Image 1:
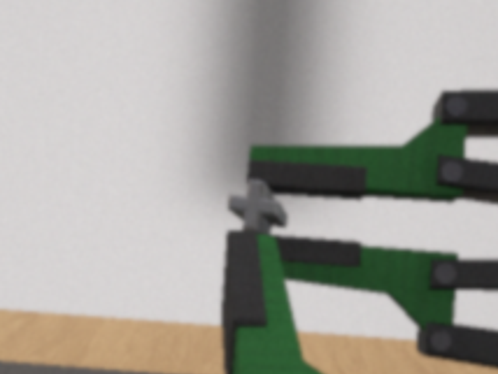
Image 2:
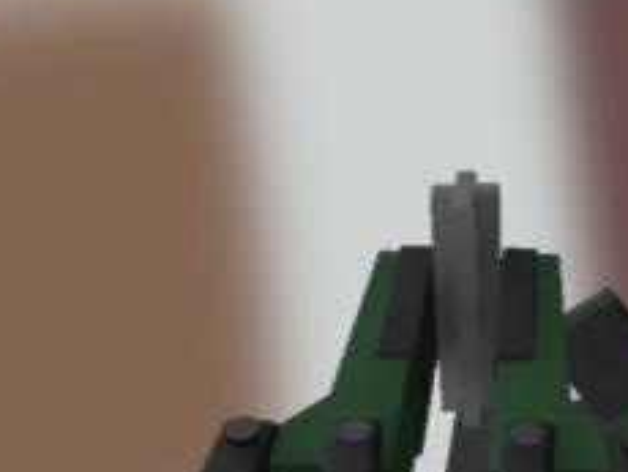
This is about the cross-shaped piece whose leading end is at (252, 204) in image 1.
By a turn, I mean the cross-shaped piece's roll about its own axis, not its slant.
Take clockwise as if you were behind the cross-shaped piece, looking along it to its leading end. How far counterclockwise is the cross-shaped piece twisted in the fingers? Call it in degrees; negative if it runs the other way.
3

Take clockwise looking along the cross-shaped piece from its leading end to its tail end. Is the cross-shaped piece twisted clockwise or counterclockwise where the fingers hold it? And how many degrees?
3° clockwise
